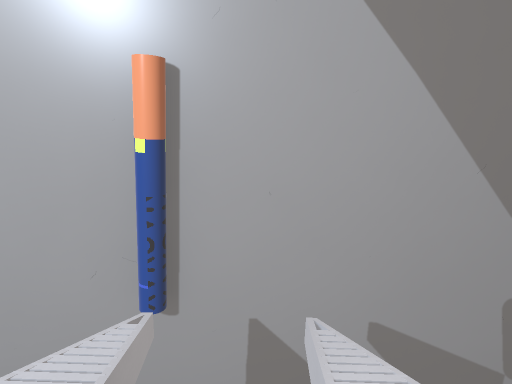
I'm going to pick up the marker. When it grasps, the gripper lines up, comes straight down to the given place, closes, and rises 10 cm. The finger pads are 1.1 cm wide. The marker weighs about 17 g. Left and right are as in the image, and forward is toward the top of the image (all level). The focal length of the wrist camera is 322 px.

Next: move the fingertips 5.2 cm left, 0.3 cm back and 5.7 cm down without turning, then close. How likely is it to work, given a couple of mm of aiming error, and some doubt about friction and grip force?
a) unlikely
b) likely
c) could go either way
c
